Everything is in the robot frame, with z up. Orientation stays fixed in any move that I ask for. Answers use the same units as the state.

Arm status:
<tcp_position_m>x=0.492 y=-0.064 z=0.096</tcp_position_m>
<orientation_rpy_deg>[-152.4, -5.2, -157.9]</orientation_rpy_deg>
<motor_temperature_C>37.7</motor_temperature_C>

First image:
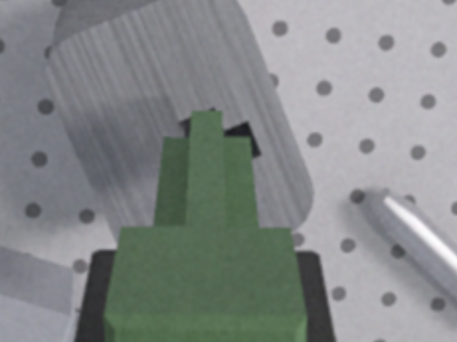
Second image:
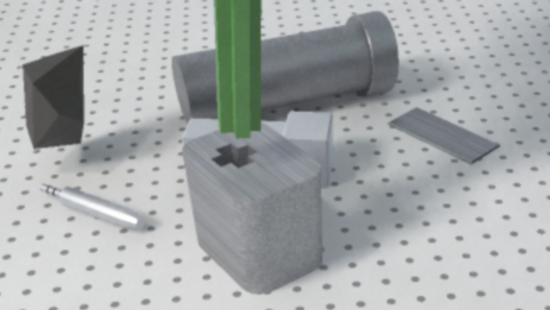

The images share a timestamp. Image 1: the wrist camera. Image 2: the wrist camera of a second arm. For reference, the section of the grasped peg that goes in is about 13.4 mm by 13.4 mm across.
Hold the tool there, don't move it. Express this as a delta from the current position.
x=0.000 y=0.000 z=0.000
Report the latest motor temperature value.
37.7 C
